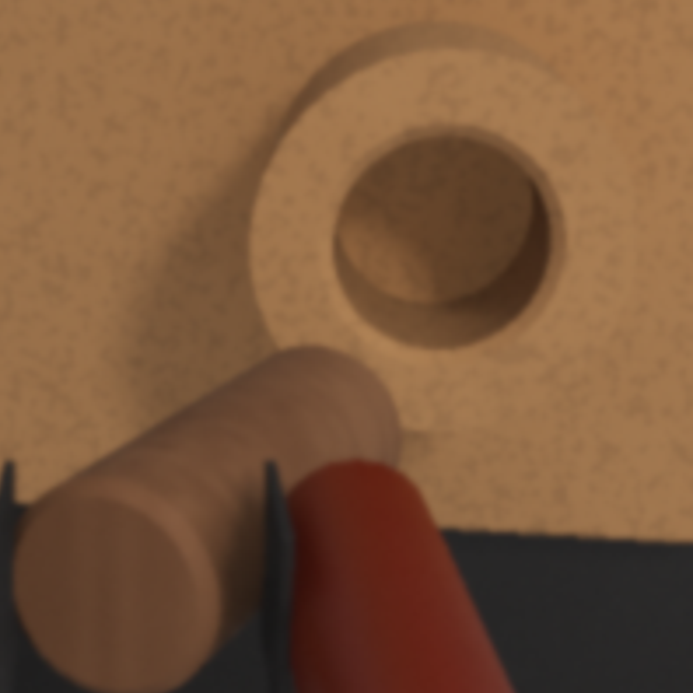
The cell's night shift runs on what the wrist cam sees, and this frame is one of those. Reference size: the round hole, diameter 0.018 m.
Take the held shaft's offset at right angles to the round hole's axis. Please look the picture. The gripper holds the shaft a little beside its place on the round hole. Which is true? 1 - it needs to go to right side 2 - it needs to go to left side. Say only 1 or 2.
1
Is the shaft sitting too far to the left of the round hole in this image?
Yes
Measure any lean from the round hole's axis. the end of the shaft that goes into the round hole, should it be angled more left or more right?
left
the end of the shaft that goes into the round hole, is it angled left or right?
right
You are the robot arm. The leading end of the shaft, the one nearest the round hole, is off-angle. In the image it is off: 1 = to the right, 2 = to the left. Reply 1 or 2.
1
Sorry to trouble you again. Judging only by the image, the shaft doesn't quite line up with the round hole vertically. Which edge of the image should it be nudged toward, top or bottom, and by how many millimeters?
Top, 13.4 mm
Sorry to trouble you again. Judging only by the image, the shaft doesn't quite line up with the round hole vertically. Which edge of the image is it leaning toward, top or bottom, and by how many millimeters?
Bottom, 13.4 mm
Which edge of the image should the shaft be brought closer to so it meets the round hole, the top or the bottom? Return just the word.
top
